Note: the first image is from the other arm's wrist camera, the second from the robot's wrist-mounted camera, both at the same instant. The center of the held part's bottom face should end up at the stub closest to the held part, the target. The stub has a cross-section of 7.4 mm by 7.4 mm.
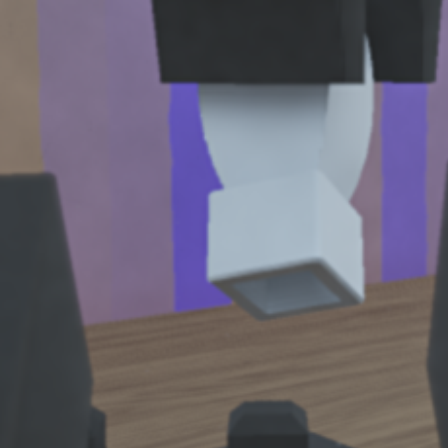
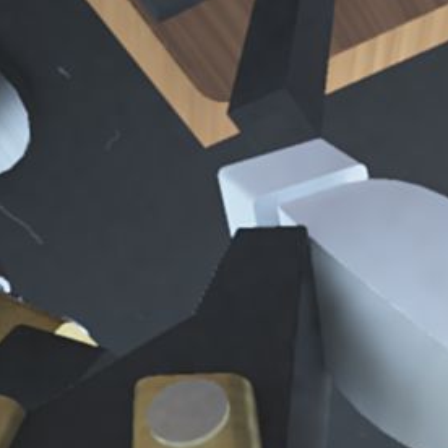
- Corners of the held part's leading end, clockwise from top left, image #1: [203, 280], [320, 258], [366, 304], [257, 323]
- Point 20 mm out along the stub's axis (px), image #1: [265, 192]
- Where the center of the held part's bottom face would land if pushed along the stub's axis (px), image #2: [290, 143]
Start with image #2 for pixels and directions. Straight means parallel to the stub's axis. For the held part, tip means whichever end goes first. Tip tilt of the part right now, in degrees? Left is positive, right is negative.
+26°
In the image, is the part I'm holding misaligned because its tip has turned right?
No
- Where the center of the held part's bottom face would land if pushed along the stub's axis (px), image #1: [287, 403]
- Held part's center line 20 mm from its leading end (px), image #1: [286, 108]
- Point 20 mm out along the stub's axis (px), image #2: [250, 258]
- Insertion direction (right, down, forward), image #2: [-0.04, -0.67, 0.74]
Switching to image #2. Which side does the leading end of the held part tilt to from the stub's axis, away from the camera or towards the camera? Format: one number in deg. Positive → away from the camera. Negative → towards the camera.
22
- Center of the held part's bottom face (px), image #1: [287, 293]
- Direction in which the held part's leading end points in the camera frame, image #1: [0.00, 0.89, -0.45]
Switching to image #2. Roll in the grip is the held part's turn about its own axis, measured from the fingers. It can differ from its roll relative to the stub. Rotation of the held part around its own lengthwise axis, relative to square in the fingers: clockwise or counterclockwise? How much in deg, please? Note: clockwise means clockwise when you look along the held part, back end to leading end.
Counterclockwise, 4 degrees
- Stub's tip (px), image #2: [272, 134]
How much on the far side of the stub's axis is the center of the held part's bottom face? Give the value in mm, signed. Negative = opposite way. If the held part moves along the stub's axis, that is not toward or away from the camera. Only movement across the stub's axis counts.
1
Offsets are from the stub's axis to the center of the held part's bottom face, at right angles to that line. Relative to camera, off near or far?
Far
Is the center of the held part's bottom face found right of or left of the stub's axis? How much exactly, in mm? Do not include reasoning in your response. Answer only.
Right, 2 mm
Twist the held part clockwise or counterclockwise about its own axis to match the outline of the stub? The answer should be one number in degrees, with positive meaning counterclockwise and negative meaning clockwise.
25
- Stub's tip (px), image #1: [267, 407]
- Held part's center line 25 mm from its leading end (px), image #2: [406, 307]
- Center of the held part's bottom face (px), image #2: [281, 204]
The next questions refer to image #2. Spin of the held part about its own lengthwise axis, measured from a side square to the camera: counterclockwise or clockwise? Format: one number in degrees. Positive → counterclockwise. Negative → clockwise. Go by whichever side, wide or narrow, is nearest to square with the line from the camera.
-36
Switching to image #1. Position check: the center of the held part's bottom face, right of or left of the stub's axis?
Right
